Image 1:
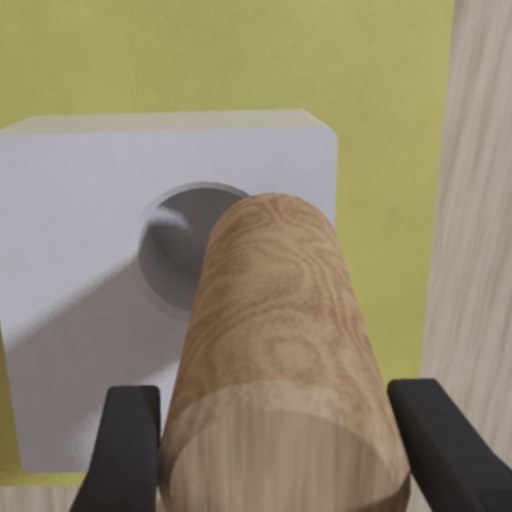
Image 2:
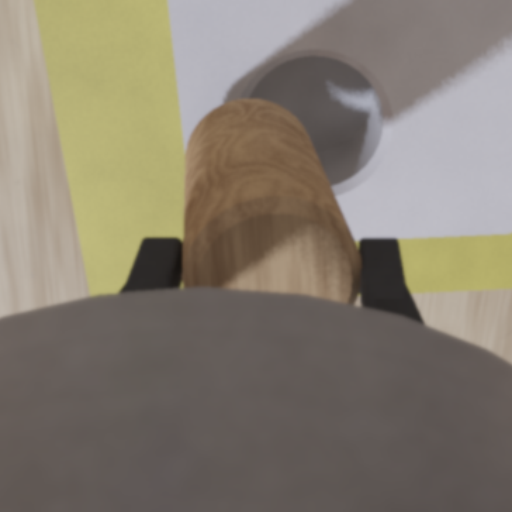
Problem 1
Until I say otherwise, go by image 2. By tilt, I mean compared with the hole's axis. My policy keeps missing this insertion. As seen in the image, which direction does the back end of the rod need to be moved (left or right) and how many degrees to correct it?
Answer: Left, 6 degrees
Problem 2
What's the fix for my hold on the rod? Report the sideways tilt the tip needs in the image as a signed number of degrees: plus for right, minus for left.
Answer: 6°
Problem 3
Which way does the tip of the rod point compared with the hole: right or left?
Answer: Left
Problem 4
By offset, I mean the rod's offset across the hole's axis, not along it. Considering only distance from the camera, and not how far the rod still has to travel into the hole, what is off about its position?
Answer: It is too far from the camera
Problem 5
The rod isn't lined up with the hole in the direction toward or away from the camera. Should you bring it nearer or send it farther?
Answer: Nearer
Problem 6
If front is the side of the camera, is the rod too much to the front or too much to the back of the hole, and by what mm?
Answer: Too much to the back, 4.5 mm.
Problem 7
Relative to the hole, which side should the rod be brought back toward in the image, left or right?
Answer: Right
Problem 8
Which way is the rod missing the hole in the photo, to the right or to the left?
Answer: It's missing it to the left.
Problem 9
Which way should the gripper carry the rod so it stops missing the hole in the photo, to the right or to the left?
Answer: It should carry it to the right.
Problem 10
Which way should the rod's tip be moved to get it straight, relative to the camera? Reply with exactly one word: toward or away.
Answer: toward
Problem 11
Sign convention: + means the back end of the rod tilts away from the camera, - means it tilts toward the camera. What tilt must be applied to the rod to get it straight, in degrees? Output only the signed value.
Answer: +4
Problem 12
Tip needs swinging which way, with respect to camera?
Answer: Toward the camera.
